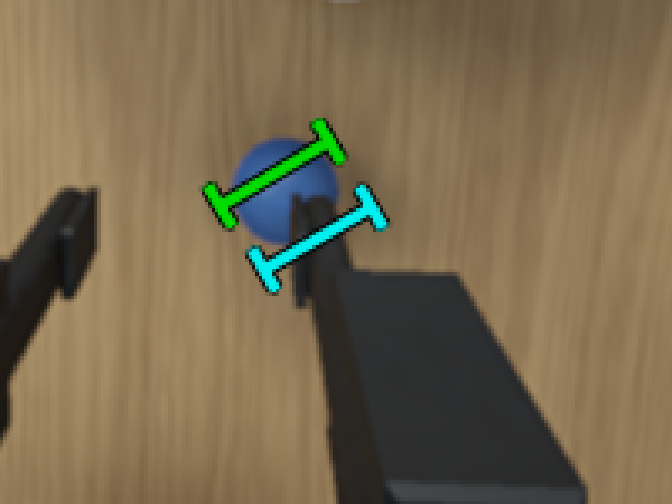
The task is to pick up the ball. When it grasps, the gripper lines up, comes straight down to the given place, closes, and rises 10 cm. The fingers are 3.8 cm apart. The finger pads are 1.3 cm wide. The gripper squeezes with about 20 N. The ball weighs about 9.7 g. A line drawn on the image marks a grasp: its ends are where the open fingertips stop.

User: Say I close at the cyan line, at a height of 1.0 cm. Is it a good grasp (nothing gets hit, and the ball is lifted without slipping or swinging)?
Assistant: No
